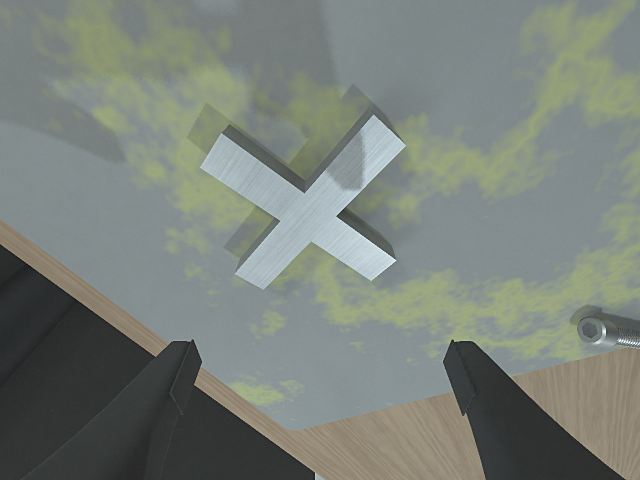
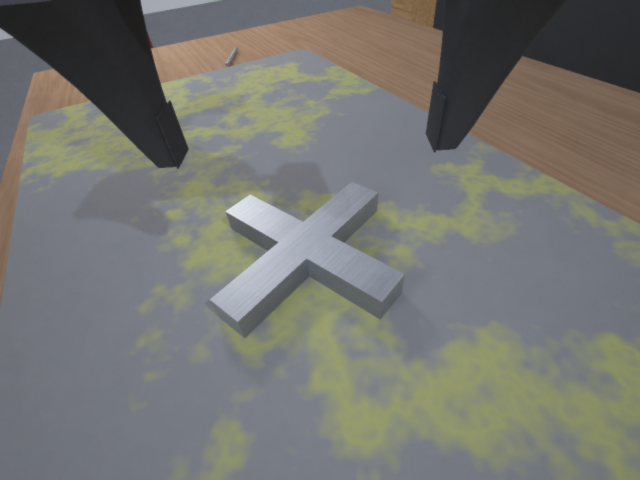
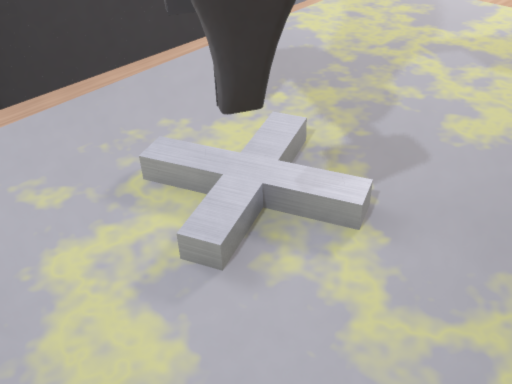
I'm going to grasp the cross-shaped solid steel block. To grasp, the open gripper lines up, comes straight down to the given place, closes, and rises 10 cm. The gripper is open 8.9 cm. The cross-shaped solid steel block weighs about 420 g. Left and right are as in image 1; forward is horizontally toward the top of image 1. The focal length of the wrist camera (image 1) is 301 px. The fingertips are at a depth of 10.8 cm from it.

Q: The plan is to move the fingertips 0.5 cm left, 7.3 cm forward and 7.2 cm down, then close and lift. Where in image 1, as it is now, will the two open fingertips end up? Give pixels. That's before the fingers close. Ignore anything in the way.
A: (203, 93) and (418, 92)

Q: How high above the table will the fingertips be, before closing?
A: 0.4 cm

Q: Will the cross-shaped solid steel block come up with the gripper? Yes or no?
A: No

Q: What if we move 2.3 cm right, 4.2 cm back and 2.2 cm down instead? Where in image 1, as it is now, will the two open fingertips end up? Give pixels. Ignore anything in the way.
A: (278, 362) and (457, 363)

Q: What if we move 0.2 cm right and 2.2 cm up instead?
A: (181, 416) and (480, 417)

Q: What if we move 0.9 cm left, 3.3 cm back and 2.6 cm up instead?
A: (168, 471) and (421, 472)

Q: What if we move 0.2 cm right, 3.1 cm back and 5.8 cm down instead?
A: (248, 295) and (403, 295)
